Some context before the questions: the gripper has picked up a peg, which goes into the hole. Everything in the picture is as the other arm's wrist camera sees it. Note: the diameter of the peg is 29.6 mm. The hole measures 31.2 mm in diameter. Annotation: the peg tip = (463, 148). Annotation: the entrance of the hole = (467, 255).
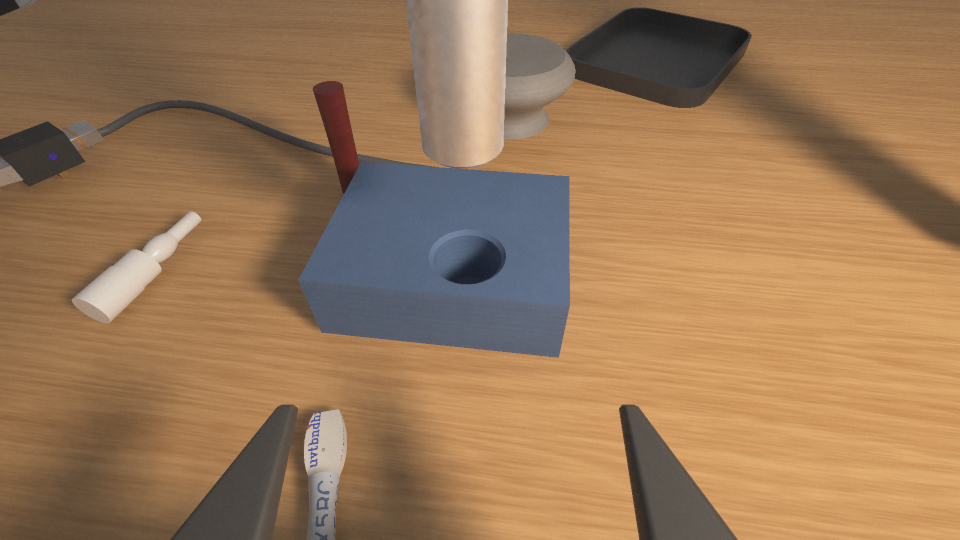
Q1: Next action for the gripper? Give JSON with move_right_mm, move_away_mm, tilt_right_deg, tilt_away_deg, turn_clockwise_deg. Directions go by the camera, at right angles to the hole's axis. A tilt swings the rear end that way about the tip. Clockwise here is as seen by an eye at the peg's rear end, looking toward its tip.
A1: {"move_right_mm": 0.0, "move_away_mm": 0.0, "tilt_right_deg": 0, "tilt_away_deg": 0, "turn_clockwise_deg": 0}
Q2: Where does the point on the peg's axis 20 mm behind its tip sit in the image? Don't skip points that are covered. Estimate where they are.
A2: (460, 96)
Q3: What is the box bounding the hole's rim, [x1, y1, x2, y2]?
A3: [433, 232, 501, 281]
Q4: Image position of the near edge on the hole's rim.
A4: (468, 281)
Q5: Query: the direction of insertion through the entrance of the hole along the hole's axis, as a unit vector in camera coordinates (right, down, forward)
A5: [0.01, 0.68, 0.73]
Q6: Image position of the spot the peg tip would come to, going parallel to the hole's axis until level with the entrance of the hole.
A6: (467, 255)
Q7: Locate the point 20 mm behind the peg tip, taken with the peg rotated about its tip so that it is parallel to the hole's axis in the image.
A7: (460, 96)
